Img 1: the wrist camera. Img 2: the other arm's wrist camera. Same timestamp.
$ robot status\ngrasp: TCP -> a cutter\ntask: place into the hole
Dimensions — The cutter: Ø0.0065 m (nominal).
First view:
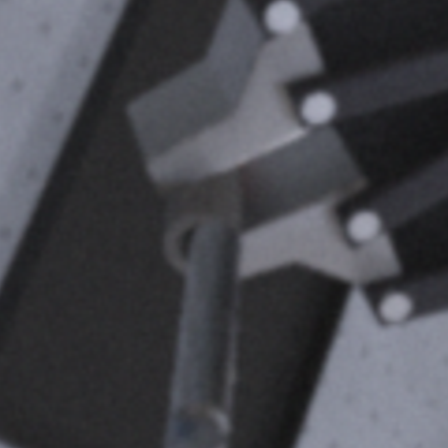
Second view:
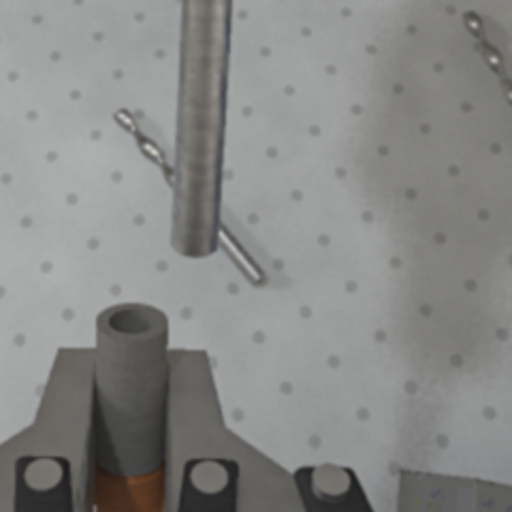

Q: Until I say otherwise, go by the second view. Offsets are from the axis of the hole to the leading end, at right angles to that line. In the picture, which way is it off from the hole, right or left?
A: right
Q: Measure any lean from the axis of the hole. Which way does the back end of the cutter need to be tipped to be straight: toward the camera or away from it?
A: The back end needs to be tipped toward the camera.
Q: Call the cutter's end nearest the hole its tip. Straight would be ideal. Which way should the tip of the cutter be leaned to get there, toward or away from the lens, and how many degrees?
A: Away from the lens, 2°
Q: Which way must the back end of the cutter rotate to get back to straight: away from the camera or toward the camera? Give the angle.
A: Toward the camera, 2°
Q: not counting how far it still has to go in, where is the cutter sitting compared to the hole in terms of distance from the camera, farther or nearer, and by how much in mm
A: nearer, 5.4 mm
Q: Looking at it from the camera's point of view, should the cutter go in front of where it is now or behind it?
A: behind
